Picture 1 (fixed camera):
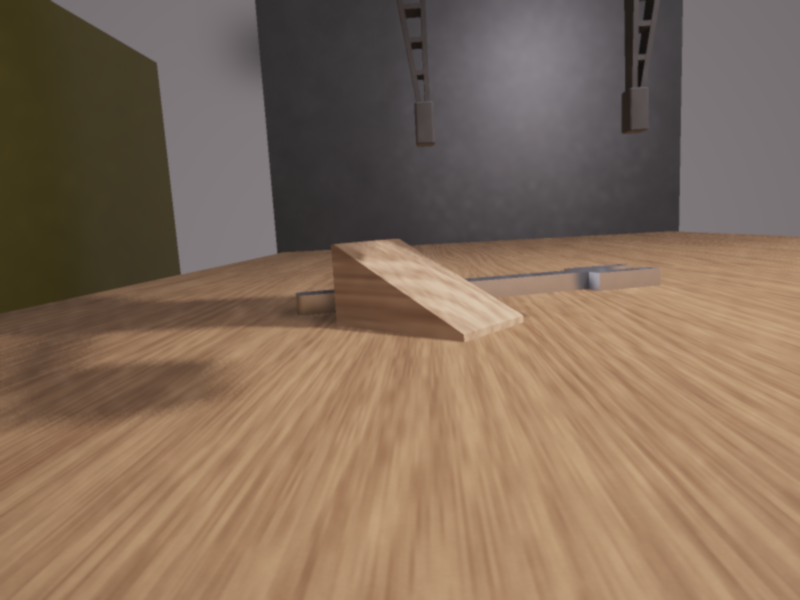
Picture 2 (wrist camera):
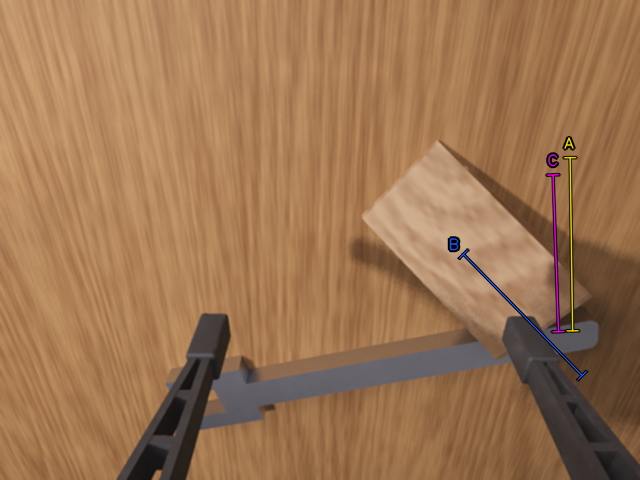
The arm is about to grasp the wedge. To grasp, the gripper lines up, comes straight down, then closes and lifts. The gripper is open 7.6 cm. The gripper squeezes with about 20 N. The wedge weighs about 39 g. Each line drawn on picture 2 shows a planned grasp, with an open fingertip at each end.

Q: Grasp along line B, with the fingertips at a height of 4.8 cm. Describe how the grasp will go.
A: The fingers miss it, and close on air.
